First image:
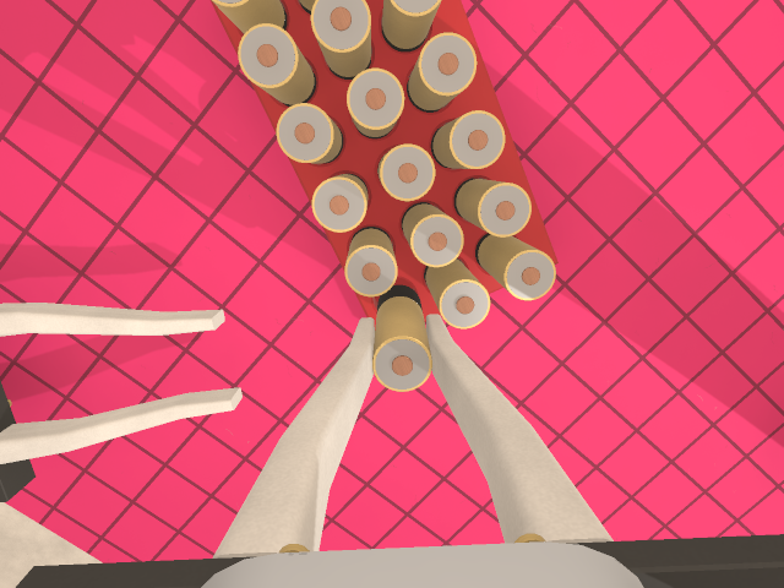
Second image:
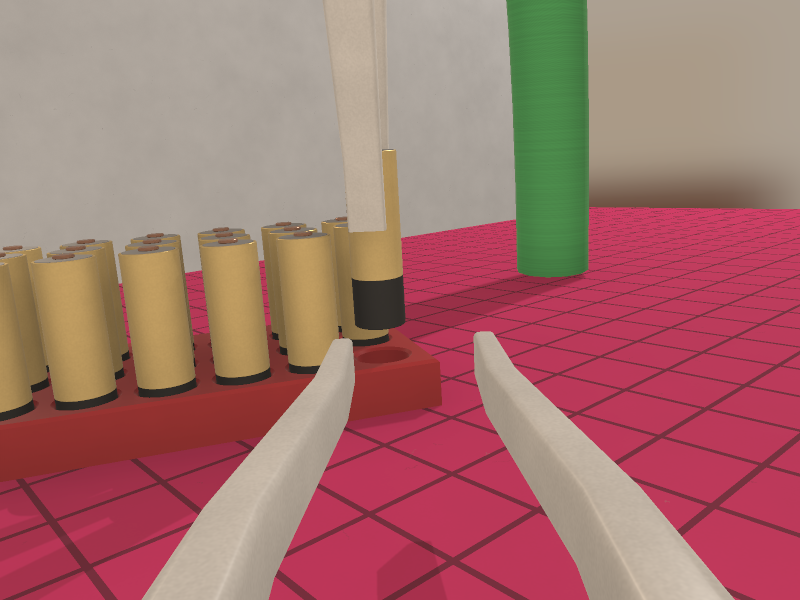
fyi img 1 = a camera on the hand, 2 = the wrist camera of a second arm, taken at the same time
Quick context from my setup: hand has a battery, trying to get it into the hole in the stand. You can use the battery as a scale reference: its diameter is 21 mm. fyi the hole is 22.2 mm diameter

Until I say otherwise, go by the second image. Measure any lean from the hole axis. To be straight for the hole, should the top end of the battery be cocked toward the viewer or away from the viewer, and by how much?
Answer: Away from the viewer, 2°
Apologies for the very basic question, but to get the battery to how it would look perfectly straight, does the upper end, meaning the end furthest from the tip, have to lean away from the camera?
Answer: Yes
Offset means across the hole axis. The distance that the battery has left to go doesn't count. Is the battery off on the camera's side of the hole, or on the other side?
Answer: the other side
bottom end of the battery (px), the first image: (399,305)
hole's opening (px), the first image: (394,298)
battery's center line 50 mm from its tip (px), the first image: (401,343)
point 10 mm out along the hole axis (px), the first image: (395,304)
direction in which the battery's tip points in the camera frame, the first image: [0.00, -0.27, 0.96]
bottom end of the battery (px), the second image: (380,323)
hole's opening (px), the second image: (382,354)
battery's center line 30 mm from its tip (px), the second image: (375,251)
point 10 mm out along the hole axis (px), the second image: (381,331)
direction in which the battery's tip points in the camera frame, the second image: [0.06, 0.97, 0.24]
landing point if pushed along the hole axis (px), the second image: (382,353)
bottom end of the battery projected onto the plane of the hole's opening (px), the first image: (397,298)
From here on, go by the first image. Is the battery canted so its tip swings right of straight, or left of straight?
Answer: Right
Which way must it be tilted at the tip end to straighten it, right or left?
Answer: left
